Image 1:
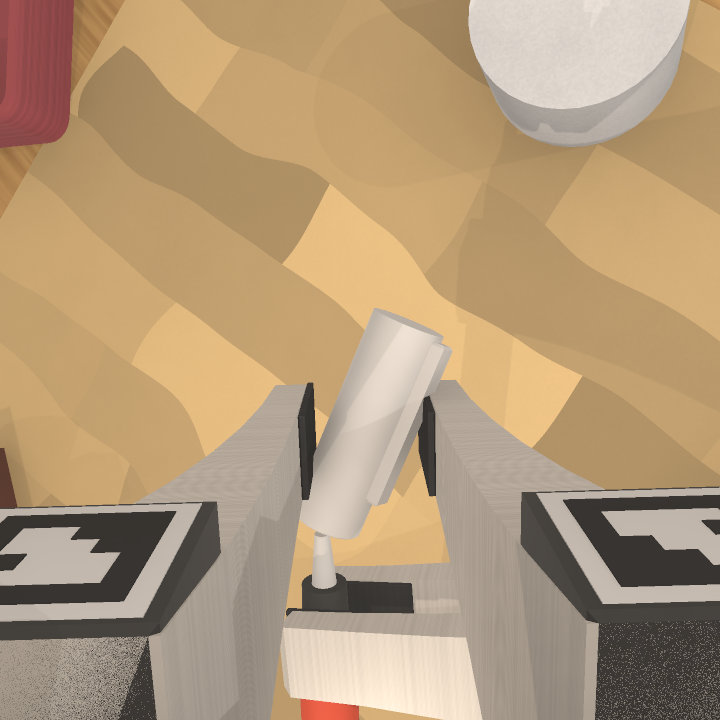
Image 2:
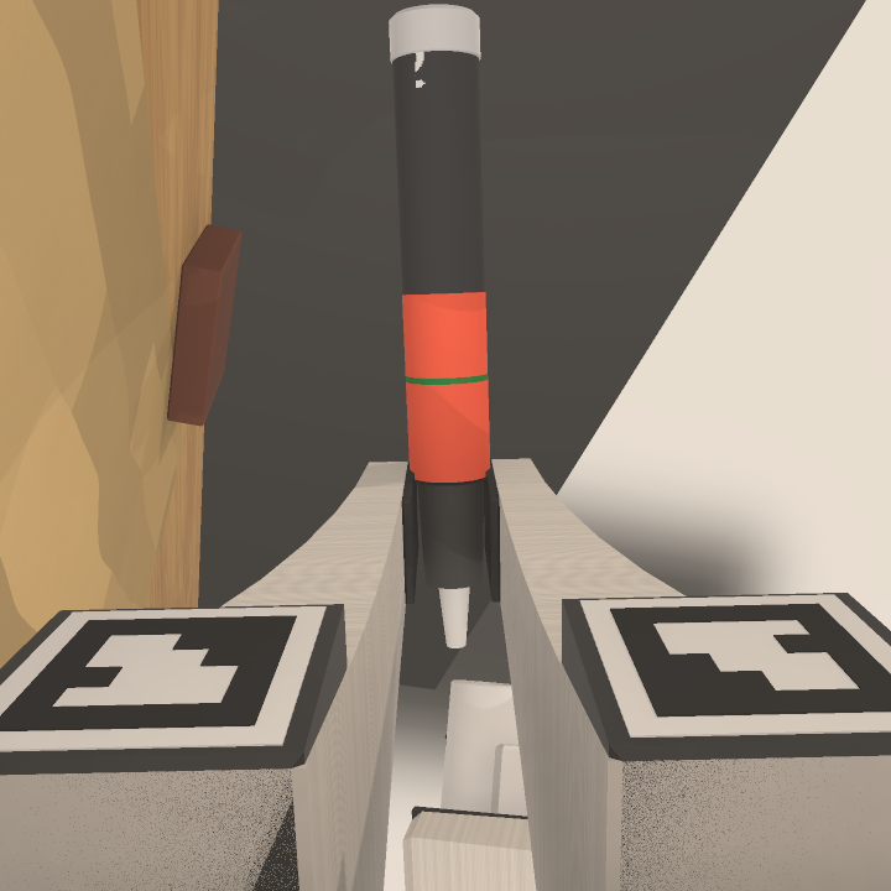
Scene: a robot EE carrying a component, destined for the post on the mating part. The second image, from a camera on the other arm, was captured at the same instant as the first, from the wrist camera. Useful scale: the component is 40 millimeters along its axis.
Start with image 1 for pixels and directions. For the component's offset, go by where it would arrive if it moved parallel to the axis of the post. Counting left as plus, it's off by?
-0.9 mm
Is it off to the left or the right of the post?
right
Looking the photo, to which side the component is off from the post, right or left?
Right
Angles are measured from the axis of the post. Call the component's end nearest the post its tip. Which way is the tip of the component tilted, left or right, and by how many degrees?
Left, 24 degrees
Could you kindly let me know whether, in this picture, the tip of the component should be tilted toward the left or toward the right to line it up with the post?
The tip should be tilted toward the right.
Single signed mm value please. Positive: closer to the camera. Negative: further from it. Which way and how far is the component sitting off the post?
6.2
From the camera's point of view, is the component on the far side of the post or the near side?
The near side
